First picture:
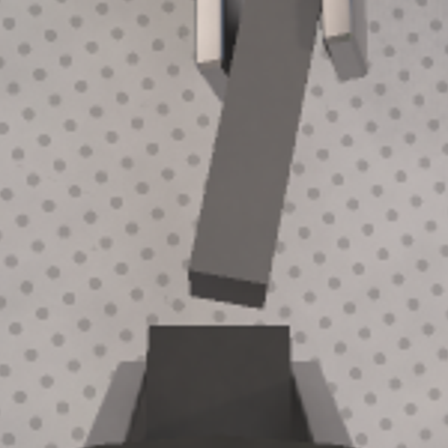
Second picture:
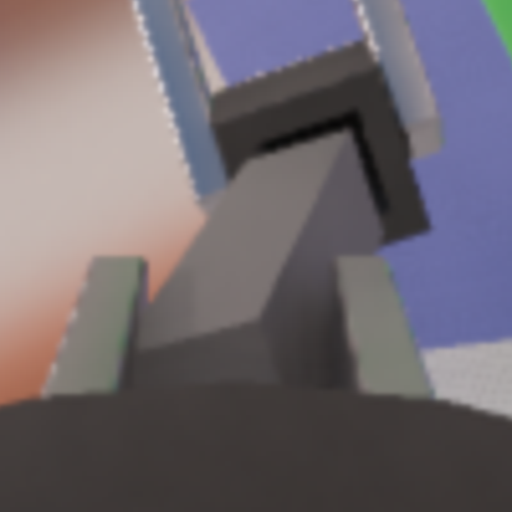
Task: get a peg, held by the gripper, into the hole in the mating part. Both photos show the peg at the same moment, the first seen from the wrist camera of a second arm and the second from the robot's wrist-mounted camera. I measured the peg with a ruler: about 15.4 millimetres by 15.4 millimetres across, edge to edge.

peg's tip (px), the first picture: (227, 290)
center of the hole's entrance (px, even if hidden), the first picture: (218, 343)
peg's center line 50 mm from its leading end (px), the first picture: (272, 66)
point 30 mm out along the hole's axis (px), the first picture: (218, 199)
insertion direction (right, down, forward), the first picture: [0.00, 0.98, -0.20]
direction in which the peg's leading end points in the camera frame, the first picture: [-0.19, 0.96, -0.21]
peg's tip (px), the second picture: (314, 196)
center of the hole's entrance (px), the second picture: (322, 178)
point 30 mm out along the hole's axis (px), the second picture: (333, 222)
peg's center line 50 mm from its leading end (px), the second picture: (255, 316)
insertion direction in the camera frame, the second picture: [0.03, -0.29, 0.96]
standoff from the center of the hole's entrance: 10.8 mm
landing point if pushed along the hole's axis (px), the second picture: (311, 181)
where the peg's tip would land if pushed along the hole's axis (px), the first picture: (227, 343)
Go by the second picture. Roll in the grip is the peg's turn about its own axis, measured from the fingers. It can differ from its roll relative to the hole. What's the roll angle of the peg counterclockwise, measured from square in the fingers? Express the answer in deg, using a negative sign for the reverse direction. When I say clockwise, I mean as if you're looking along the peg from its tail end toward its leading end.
20
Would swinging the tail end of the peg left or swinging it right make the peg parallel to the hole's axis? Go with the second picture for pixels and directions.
right
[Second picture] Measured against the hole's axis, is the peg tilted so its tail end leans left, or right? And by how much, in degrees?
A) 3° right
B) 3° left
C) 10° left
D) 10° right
C
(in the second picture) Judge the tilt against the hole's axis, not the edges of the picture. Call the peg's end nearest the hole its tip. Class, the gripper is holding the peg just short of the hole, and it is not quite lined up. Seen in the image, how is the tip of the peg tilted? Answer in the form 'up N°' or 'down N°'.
up 4°
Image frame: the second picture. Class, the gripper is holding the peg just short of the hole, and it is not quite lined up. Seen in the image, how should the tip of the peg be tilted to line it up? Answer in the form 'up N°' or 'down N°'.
down 4°
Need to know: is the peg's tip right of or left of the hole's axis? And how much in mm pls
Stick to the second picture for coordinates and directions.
left, 1.6 mm
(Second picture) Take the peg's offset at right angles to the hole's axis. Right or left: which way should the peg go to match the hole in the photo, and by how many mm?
Right, 1.6 mm
